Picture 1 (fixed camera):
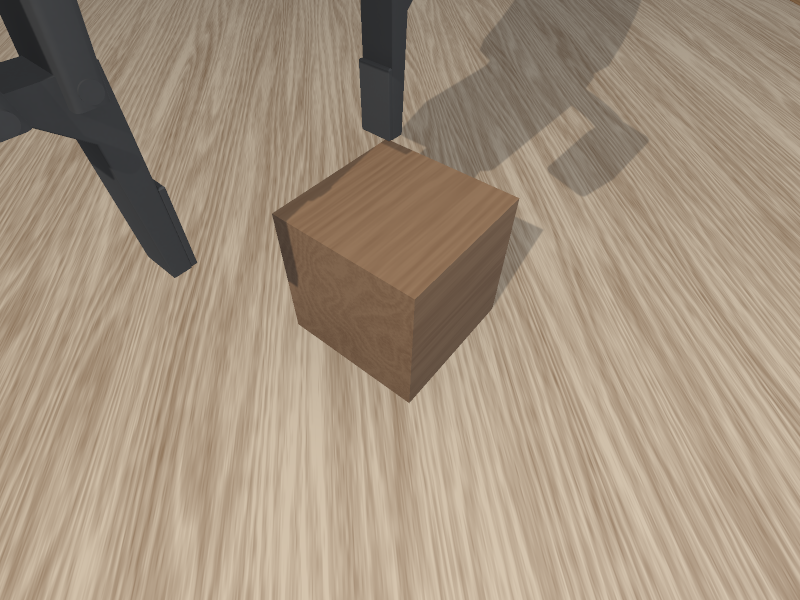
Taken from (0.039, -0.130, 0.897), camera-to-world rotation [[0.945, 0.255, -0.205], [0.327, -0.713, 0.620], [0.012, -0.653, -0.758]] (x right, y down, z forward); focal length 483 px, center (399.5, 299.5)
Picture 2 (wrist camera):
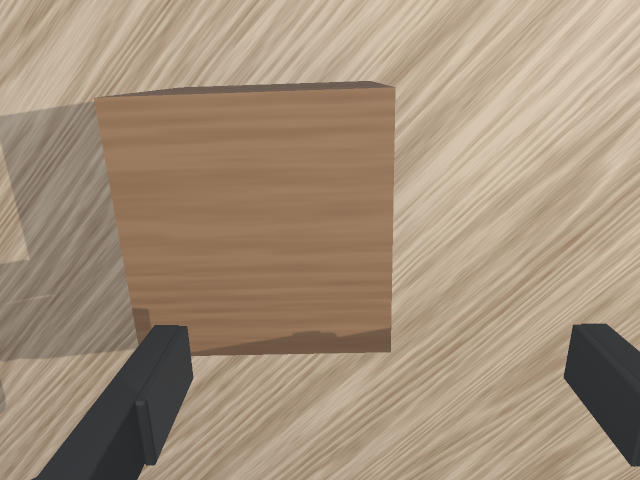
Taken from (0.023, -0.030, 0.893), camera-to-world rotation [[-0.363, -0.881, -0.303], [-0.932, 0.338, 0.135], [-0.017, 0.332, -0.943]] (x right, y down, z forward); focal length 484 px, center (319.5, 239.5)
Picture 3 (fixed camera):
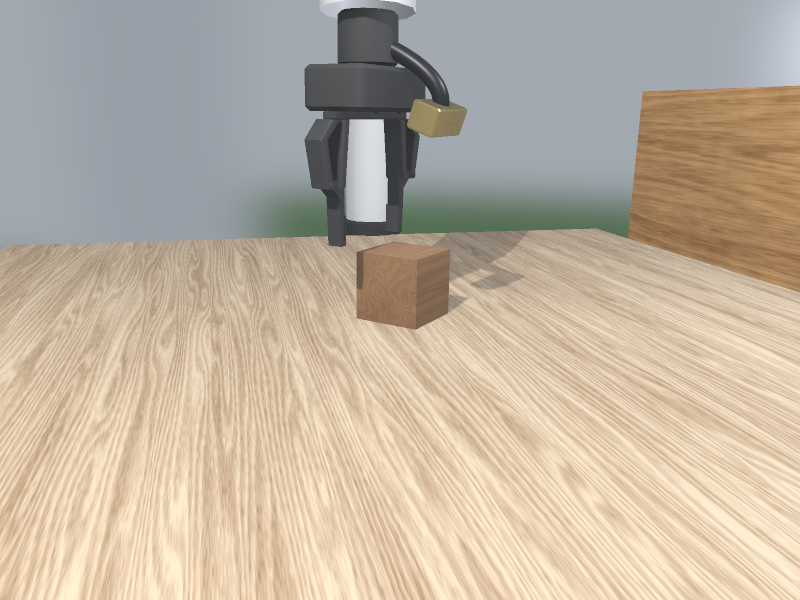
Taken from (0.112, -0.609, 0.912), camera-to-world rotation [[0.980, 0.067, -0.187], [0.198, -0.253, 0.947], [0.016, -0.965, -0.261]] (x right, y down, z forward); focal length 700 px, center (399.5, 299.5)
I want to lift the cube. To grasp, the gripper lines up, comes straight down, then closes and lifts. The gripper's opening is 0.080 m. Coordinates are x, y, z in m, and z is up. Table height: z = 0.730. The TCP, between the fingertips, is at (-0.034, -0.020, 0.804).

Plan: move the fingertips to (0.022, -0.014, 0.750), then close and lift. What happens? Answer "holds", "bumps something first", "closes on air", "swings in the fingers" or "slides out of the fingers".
holds

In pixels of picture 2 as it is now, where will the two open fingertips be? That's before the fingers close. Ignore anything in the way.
(136, 93) and (417, 90)

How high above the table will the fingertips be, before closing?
0.020 m
